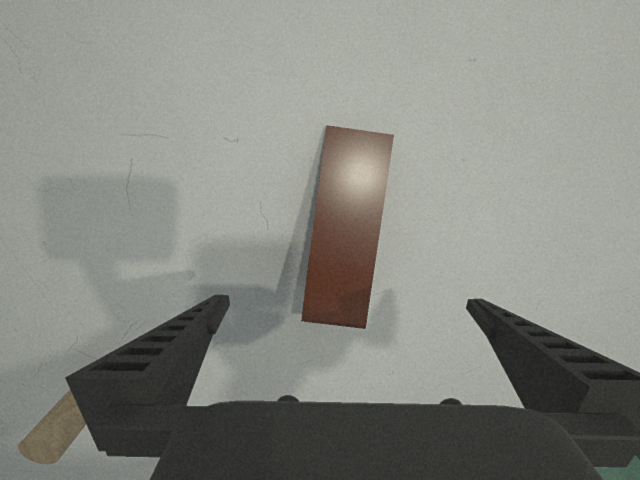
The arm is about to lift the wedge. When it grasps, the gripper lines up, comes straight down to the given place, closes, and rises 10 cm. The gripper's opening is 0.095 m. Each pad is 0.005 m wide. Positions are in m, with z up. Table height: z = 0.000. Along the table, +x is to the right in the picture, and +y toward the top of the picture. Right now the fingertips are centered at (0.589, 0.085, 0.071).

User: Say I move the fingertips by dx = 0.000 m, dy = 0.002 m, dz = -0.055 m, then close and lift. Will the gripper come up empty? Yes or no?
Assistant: No

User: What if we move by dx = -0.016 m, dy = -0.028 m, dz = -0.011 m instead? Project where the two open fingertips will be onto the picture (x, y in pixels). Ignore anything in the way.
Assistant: (209, 334) and (409, 337)

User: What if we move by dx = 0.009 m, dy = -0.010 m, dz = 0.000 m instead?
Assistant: (253, 321) and (482, 324)

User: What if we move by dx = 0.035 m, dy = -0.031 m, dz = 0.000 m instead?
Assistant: (317, 358) and (533, 361)

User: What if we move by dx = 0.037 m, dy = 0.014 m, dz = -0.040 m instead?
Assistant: (322, 231) and (510, 233)

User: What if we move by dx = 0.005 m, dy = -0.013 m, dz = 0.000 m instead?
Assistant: (246, 325) and (473, 329)

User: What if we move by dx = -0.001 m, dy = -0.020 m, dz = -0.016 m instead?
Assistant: (244, 315) and (441, 318)

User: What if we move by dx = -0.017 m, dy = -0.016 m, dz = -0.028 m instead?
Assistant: (217, 294) and (402, 297)

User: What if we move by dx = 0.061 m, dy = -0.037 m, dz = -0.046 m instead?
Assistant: (363, 308) and (523, 310)
